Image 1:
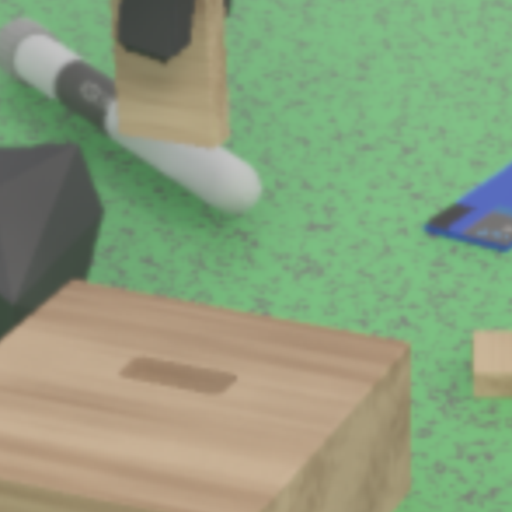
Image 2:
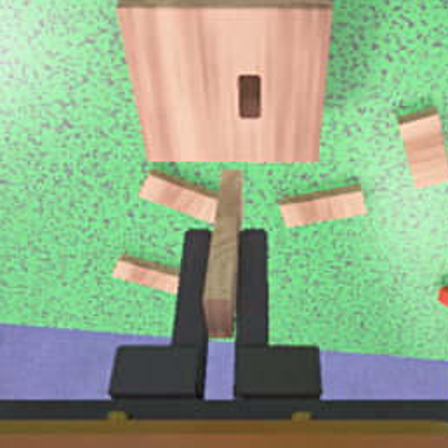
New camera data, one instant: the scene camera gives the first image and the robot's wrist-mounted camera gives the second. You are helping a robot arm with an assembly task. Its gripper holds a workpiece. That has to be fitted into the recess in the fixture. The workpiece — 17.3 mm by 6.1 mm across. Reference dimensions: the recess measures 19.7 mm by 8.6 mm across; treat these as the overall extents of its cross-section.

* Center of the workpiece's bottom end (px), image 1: (174, 134)
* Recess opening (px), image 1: (177, 375)
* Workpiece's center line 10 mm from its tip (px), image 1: (170, 74)
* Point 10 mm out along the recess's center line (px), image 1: (175, 321)
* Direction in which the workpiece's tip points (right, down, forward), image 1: [-0.01, 0.82, 0.58]
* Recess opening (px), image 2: (249, 97)
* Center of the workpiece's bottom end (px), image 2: (232, 190)
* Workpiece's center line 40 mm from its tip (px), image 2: (220, 310)
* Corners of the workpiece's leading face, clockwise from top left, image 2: (221, 169), (242, 169), (243, 210), (224, 210)
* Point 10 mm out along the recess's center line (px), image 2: (248, 113)
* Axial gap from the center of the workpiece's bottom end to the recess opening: 44.7 mm
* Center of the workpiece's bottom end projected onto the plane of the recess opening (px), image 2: (240, 104)
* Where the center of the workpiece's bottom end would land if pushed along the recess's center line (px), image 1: (185, 387)

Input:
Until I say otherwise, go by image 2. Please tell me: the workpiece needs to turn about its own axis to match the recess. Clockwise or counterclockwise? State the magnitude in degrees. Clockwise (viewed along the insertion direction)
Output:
0°

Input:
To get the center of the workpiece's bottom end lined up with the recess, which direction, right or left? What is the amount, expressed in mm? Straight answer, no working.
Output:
Right, 3.1 mm
